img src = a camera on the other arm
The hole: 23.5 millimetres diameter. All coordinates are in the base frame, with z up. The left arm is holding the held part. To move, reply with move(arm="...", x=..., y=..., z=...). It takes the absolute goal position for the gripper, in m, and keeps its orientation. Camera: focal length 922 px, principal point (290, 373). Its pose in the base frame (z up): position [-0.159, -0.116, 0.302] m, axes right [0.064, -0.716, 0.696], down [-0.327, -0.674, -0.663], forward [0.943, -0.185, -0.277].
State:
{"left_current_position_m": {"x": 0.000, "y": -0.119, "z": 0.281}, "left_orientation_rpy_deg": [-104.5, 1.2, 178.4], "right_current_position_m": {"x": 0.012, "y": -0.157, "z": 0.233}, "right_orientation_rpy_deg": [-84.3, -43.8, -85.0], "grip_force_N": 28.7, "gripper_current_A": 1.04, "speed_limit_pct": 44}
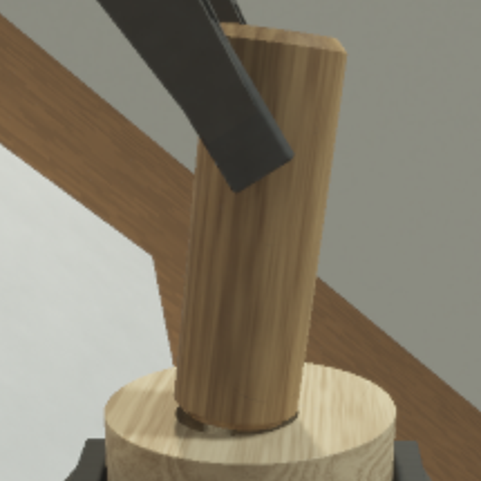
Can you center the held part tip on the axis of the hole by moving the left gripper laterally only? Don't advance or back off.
move(arm="left", x=0.003, y=-0.119, z=0.281)
